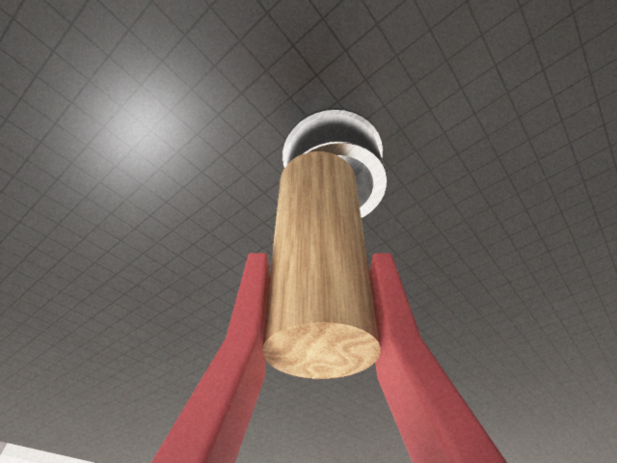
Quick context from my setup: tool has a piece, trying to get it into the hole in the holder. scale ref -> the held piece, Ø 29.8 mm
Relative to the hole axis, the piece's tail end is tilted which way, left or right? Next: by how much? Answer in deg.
Left, 2°
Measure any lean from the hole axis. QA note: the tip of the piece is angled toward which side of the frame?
Right
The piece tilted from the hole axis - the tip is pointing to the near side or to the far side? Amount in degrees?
Near side, 2°
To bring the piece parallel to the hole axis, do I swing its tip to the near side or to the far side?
Far side
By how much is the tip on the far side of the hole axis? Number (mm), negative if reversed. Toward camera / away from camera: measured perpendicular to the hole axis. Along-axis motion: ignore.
-6
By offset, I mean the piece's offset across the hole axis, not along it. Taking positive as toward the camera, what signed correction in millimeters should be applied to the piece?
-6 mm
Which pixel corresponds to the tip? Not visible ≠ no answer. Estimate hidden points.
(317, 184)
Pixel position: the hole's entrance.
(336, 187)
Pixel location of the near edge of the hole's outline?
(333, 155)
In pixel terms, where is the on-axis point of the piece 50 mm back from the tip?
(319, 287)
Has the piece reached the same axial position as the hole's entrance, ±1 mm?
No
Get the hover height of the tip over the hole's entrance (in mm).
4 mm
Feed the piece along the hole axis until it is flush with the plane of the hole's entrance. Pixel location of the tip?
(317, 178)
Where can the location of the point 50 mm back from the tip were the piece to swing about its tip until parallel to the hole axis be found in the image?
(324, 284)
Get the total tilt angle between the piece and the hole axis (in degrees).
2°
